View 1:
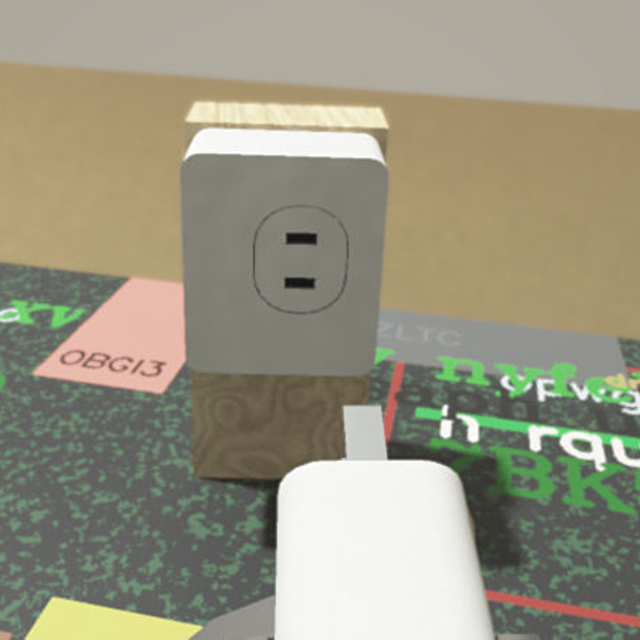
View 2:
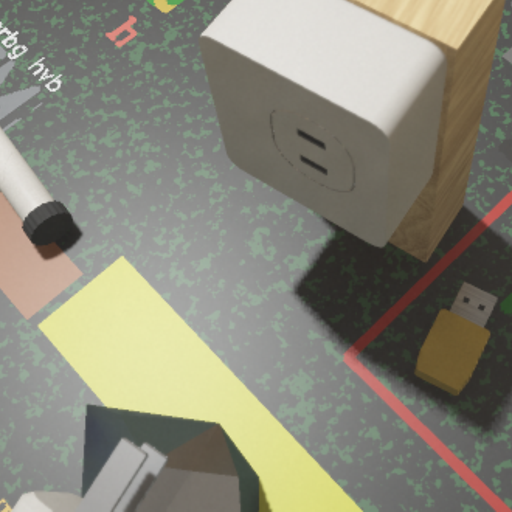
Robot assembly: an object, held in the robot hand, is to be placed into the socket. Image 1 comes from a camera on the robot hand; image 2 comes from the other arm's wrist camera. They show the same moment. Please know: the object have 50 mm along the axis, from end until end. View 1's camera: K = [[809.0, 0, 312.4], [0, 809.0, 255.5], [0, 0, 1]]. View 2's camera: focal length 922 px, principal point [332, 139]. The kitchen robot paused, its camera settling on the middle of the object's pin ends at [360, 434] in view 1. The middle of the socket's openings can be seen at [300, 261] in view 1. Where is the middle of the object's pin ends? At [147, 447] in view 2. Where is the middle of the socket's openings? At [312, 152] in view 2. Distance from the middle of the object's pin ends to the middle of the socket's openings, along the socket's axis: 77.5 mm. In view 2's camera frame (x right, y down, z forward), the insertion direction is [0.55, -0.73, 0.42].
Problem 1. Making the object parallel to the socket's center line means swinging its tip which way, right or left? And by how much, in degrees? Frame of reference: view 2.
4° right

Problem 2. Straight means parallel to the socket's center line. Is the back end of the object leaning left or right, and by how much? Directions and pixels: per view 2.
Right, 4°

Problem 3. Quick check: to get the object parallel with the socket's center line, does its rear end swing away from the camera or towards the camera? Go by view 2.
towards

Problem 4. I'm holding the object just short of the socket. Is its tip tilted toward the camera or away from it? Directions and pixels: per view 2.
Toward the camera.

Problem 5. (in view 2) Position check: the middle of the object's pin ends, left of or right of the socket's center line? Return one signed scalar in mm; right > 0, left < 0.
+9.6

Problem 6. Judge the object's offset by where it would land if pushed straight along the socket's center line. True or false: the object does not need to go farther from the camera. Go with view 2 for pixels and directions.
False

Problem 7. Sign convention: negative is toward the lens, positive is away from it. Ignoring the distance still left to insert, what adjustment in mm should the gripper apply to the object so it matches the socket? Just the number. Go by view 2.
3.4
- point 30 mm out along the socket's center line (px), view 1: [300, 312]
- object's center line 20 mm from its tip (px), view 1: [368, 530]
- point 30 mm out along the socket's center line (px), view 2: [241, 246]
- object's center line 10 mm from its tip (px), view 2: [119, 491]
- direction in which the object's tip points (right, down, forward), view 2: [0.52, -0.82, 0.25]
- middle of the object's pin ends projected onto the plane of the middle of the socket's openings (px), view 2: [347, 171]
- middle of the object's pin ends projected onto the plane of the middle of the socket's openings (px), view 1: [339, 261]

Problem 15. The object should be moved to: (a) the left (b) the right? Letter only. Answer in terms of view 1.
a

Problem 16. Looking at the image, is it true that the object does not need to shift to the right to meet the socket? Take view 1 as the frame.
Yes
